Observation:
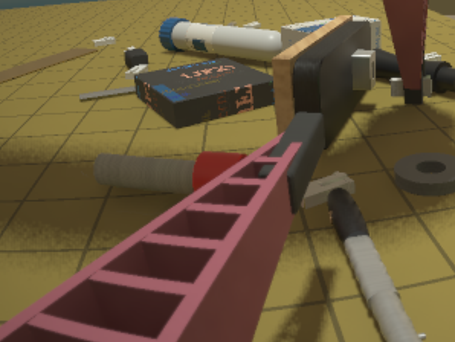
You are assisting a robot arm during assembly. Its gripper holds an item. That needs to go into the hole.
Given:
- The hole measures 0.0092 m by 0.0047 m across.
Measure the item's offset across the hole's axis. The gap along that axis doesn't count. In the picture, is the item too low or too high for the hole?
It's too low in the picture.

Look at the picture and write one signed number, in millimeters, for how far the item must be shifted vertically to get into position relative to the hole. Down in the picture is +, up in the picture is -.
-8.7 mm

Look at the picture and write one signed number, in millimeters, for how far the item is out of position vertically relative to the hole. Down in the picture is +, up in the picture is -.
+8.7 mm
